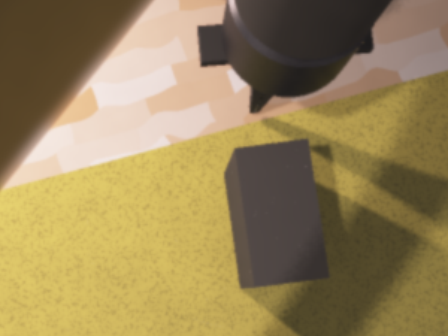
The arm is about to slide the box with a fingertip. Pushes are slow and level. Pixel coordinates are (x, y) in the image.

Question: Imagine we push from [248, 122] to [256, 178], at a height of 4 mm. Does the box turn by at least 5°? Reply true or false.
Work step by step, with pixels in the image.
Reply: In the image, it goes mostly down.
The center of mass is at [271, 220]. Projected to the push's height, it's at [263, 225].
The push's line passes through the center of mass.
Pushing down, through the center of mass, slides it with almost no turn.
Answer: false
